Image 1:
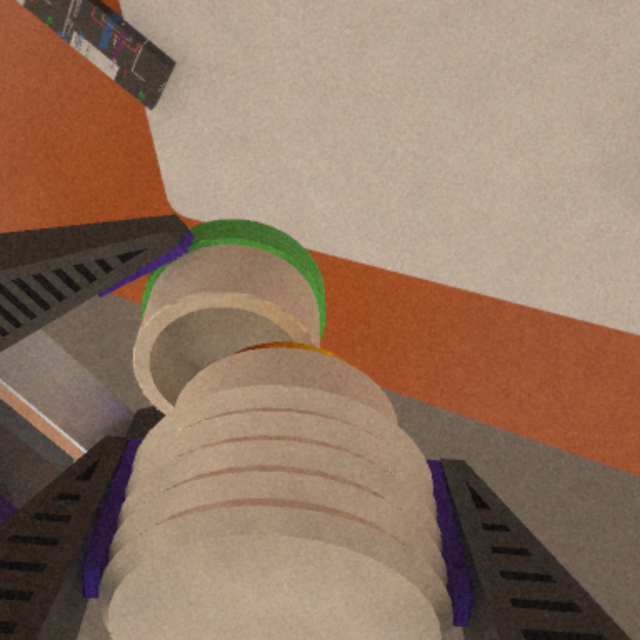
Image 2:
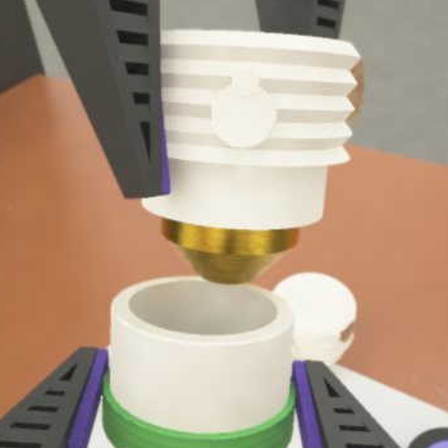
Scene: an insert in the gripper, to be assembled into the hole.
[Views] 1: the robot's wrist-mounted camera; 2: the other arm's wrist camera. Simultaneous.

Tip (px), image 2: (226, 274)
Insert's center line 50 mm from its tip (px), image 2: (242, 45)
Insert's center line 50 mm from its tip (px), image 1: (273, 631)
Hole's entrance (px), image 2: (203, 304)
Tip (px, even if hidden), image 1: (288, 368)
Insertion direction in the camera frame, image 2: [-0.04, 0.99, 0.17]
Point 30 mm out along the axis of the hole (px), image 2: (210, 159)
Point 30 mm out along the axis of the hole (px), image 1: (209, 494)
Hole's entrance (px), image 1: (226, 369)

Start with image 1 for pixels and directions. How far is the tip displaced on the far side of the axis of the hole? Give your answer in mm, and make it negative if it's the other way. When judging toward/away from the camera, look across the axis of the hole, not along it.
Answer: -4.0

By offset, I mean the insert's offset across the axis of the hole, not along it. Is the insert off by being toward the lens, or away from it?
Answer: Toward the lens, 4.0 mm.
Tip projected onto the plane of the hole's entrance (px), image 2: (225, 287)

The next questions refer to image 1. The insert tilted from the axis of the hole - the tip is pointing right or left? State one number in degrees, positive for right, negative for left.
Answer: 1

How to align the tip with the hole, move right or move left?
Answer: Left

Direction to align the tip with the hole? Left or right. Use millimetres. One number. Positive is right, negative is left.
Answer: -12.0

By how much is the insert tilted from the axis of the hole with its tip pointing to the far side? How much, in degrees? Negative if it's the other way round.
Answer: -2

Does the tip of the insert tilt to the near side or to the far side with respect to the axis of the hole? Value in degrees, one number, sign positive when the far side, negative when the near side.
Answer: -2
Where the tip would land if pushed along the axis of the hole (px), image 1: (288, 358)
